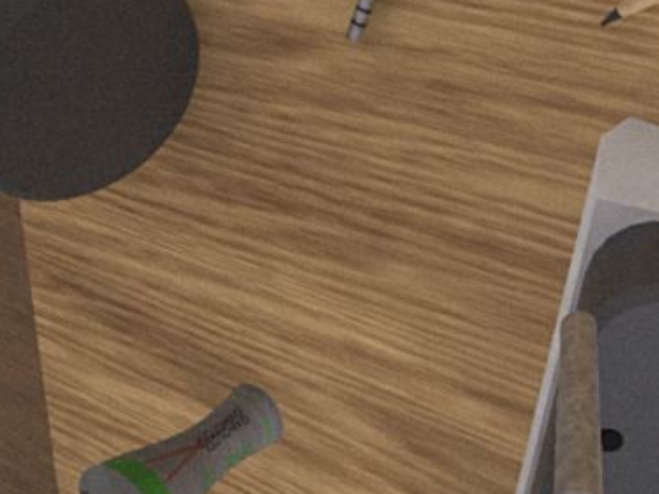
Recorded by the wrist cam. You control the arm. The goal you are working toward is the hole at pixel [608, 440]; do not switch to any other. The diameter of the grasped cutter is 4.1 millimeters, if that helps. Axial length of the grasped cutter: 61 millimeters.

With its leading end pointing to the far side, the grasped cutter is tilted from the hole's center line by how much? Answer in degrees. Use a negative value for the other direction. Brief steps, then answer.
Leading end at (578, 324)
20 mm back along its center line: (578, 450)
If it were straight, that would be at (566, 450)
The difference has a component of 0.5 px to the near side
At about 8.75 px/mm, that's 0.5 / 8.75 = 0.1 mm
Its tail end leans asin(0.1 / 20) = 0° that way
Final answer: 0
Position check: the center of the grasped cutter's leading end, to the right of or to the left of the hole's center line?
left
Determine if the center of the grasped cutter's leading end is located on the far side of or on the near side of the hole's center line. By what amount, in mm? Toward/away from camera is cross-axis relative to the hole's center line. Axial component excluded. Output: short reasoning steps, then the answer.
Leading end at (578, 324), hole at (608, 440)
Gap along the axis ≈ 14.1 mm
Pushed straight in, it lands at (584, 262)
Its miss has a component of 175.1 px to the near side
Scale that way ≈ 6.13 px/mm
Offset = 175.1 / 6.13 = 28.6 mm
Final answer: 28.6 mm to the near side
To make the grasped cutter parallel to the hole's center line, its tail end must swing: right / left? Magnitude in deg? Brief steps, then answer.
Leading end at (578, 324)
20 mm back along its center line: (578, 450)
If it were straight, that would be at (566, 450)
The difference has a component of 12.2 px right
At about 11.1 px/mm, that's 12.2 / 11.1 = 1.1 mm
Its tail end leans asin(1.1 / 20) = 3° that way, so its leading end points left
Final answer: 3 deg left
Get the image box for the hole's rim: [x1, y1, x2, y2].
[593, 428, 623, 452]
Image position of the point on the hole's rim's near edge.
(609, 428)
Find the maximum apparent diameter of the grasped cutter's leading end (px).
29
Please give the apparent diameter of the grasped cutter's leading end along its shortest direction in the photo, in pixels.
24
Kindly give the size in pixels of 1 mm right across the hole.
7.0
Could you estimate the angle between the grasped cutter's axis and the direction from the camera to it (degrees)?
34
